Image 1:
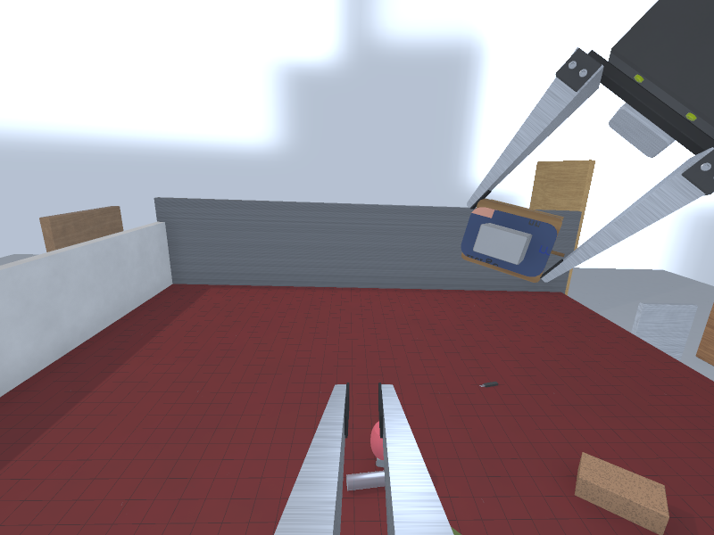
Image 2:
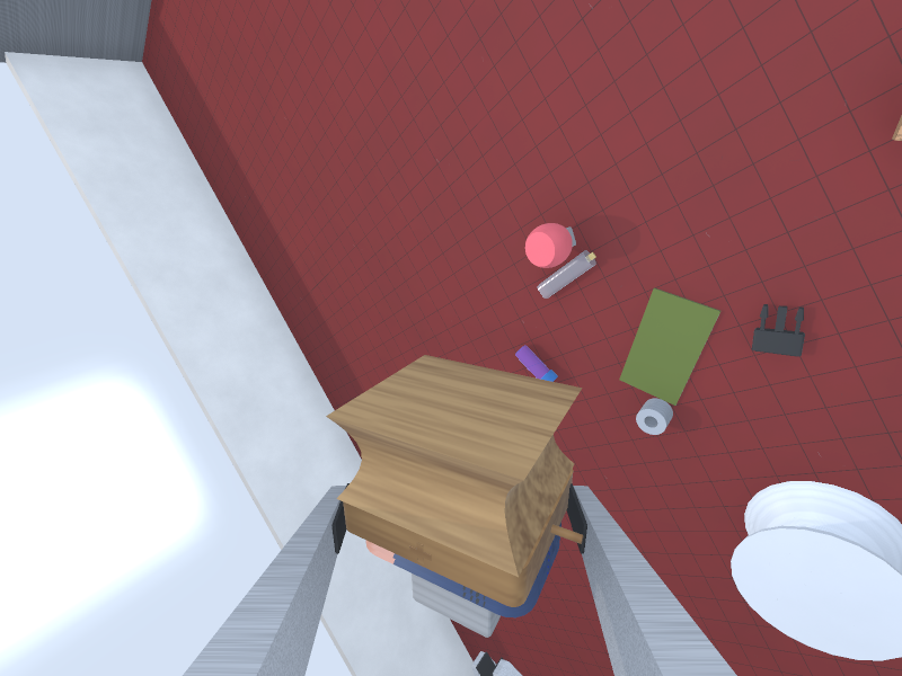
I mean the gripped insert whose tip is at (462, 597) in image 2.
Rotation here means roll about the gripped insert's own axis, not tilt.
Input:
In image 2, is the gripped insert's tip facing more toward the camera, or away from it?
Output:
Away
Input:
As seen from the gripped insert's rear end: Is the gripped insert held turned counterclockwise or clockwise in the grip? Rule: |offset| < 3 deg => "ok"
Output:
Clockwise
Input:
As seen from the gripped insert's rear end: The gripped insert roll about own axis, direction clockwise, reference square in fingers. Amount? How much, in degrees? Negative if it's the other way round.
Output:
29
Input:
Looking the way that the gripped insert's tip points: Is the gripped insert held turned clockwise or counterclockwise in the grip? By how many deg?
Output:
Clockwise, 29 deg
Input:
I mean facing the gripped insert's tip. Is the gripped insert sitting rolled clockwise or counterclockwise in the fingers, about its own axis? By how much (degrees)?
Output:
Counterclockwise, 29 deg
